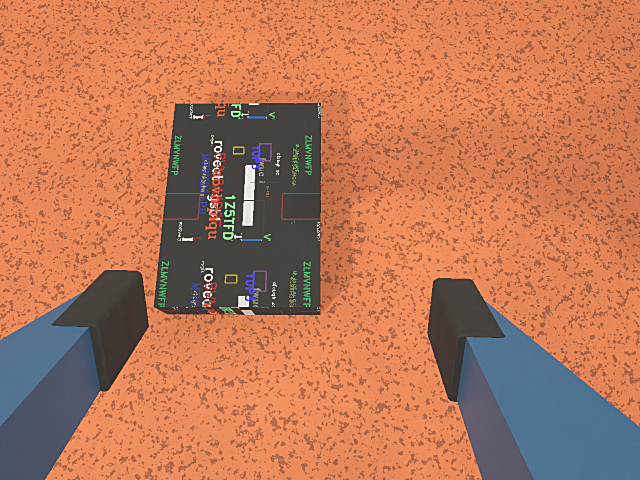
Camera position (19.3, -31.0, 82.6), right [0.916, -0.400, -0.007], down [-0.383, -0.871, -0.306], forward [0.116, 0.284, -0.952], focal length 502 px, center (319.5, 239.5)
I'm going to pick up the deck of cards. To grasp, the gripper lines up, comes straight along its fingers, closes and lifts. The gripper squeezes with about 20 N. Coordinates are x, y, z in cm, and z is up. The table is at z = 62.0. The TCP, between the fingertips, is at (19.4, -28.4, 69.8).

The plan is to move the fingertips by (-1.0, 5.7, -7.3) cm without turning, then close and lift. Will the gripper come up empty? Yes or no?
Yes

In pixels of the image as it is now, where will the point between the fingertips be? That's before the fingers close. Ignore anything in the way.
(226, 223)

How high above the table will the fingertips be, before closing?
0.4 cm
